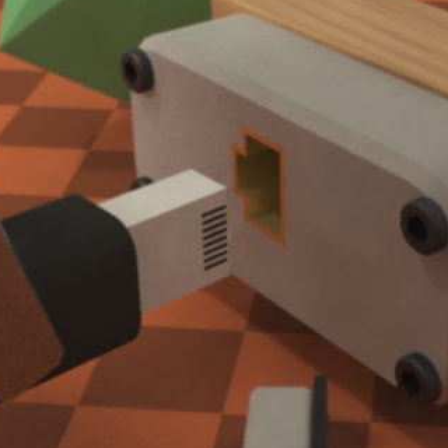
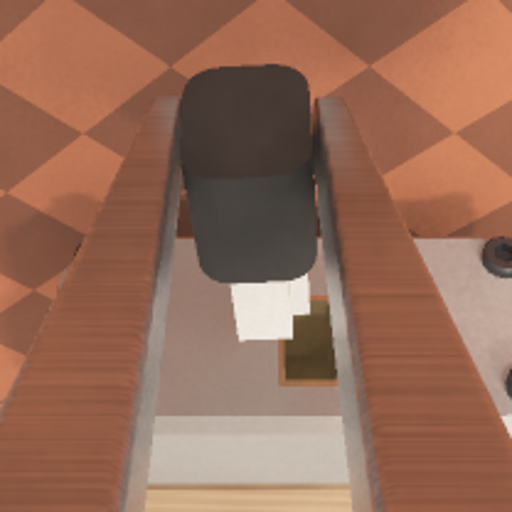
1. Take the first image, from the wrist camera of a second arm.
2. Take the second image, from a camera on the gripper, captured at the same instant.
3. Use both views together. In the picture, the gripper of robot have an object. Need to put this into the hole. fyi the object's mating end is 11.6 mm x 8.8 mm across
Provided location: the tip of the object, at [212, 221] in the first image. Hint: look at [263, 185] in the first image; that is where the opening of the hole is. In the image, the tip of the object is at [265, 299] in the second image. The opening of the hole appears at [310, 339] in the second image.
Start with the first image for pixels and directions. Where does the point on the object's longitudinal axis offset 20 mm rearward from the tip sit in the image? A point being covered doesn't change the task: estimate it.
[67, 281]
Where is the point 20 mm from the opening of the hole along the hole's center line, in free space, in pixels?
[128, 234]
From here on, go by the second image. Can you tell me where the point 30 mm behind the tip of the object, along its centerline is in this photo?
[248, 142]
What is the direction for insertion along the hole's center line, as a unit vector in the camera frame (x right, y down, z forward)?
[0.00, 0.69, 0.72]
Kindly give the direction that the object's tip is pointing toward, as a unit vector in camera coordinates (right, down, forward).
[0.07, 0.69, 0.72]
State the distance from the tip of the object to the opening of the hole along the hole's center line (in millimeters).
12.3 mm
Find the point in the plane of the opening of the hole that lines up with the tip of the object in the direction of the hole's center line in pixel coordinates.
[264, 350]
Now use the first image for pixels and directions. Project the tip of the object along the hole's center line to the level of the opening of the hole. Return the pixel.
[293, 191]
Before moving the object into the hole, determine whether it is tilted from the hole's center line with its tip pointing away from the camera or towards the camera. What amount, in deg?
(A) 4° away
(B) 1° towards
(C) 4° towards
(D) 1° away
A
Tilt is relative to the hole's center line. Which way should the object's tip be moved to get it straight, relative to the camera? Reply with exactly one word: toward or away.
toward
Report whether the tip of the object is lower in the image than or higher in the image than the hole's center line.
Lower
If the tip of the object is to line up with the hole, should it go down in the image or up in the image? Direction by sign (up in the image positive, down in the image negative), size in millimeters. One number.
+2.0
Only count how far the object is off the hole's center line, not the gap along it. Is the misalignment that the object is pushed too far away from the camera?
No
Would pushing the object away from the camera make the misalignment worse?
No
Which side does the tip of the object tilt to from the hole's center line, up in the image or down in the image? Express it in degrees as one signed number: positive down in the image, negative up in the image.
-2
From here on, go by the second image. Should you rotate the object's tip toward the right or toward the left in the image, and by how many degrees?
Toward the left, 4°
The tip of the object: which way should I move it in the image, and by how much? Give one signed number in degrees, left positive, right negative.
4°
